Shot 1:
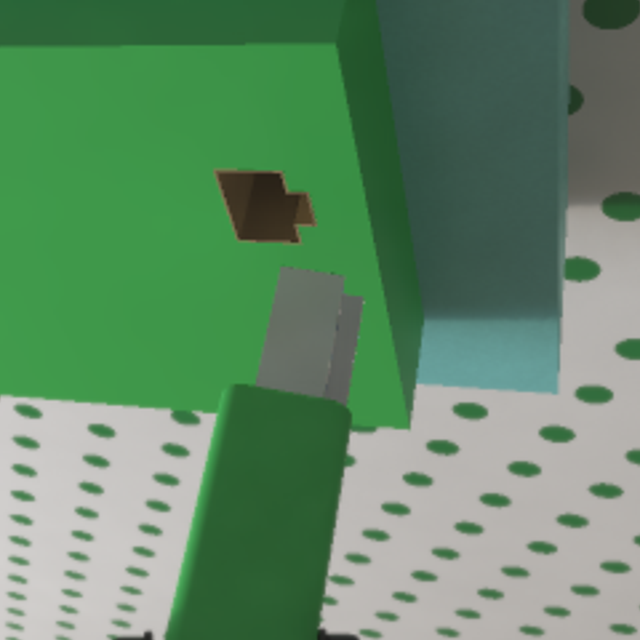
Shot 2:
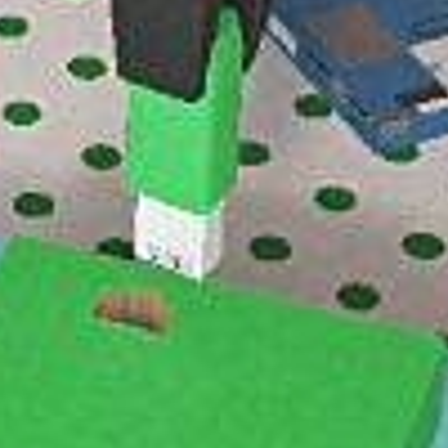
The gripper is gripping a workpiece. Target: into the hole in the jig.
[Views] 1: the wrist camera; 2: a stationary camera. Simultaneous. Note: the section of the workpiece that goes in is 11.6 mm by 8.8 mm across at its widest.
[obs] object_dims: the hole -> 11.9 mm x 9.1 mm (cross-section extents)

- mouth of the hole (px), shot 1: (258, 207)
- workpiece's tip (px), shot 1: (310, 299)
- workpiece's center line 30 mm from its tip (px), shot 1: (257, 571)
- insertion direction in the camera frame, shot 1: [0.21, -0.79, 0.58]
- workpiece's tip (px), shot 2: (178, 257)
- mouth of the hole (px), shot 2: (133, 311)
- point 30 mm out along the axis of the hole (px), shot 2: (137, 164)
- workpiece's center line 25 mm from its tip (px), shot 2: (182, 134)
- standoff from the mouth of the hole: 8.0 mm
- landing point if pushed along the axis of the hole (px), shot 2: (177, 296)
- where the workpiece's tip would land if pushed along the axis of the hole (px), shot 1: (322, 239)
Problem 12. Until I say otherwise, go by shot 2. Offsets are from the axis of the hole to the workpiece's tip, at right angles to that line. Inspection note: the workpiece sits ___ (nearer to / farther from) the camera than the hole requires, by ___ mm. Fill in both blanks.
Farther from, 4.5 mm
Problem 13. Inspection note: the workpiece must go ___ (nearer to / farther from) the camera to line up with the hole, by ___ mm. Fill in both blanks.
Nearer to, 4.5 mm
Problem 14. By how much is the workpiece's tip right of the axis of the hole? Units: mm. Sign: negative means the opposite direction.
6.9
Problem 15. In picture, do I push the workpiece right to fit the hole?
No
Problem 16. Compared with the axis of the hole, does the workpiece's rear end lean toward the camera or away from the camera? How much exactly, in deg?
0°
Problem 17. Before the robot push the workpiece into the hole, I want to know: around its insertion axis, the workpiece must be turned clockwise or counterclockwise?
Counterclockwise
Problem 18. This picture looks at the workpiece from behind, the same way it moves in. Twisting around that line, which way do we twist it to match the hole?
Counterclockwise.
